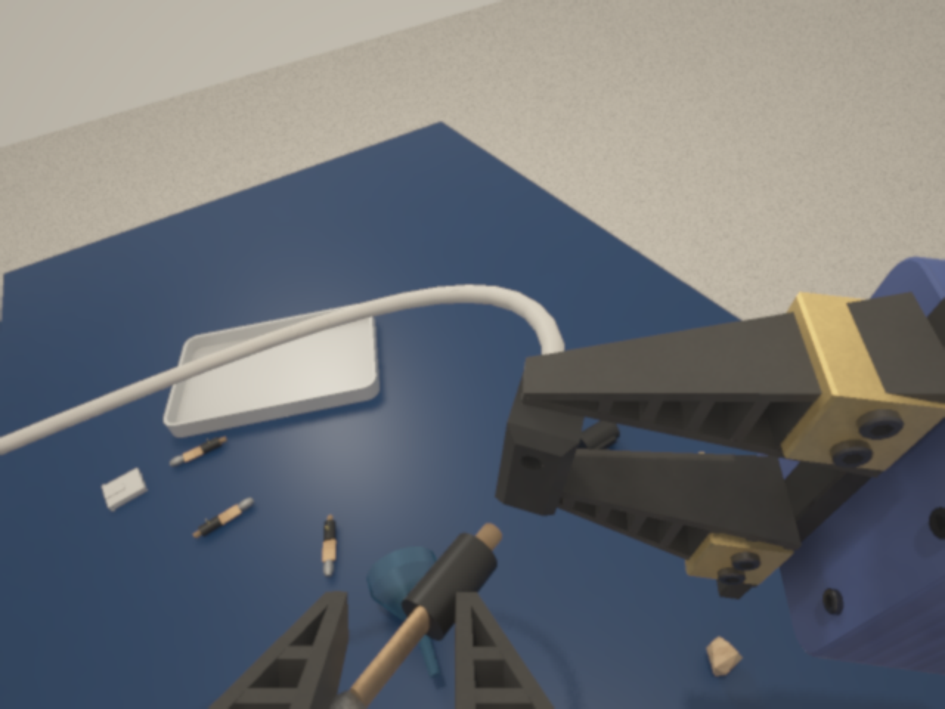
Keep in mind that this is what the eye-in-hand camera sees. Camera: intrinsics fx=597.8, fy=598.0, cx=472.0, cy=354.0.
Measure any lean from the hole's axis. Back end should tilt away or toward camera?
away

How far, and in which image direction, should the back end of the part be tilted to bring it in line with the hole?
20° to the right

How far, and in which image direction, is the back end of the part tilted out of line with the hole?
20° to the left

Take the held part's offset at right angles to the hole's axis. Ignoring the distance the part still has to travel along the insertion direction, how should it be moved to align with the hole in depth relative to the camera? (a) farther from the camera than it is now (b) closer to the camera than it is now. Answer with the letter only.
b

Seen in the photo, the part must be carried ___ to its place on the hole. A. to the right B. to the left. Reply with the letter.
A

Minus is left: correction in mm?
3 mm
